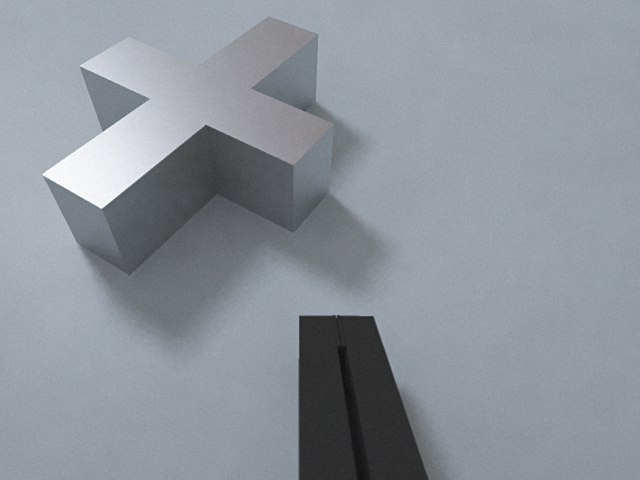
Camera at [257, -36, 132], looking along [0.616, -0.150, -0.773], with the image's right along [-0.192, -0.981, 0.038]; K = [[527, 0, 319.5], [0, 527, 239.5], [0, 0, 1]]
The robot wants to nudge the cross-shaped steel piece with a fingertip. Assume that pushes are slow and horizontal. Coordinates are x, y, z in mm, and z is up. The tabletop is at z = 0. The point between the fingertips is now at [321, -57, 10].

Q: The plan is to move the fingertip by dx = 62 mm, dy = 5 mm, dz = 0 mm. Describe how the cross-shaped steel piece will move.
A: It slides, and turns counterclockwise by about 10° (seen from above).
